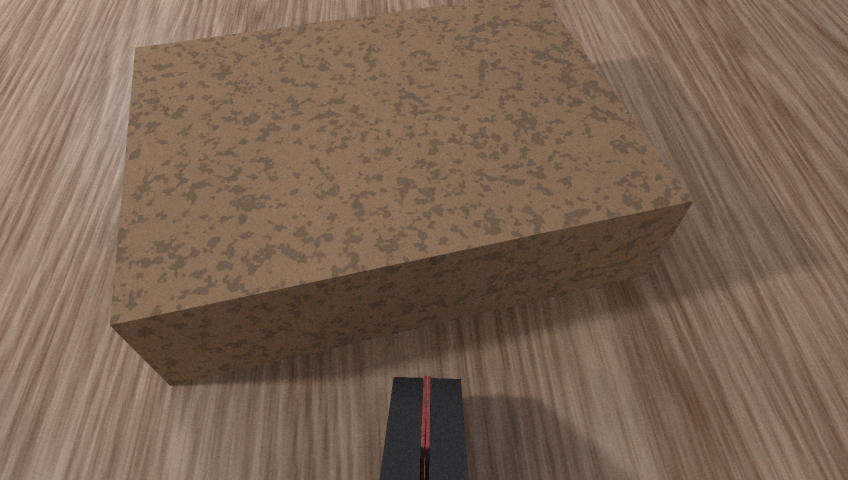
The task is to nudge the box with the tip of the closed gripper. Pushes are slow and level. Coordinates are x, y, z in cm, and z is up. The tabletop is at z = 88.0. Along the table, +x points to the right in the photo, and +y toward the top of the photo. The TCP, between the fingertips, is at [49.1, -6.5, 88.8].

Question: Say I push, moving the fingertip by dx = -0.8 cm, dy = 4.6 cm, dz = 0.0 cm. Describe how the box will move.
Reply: It slides along with almost no turn.

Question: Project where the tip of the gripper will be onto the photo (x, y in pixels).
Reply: [400, 254]

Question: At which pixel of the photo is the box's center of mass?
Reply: [384, 158]

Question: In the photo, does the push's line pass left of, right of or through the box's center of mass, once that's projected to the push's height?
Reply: Through it

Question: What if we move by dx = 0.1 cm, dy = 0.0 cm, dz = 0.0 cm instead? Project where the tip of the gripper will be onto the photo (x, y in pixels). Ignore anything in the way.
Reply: [428, 403]
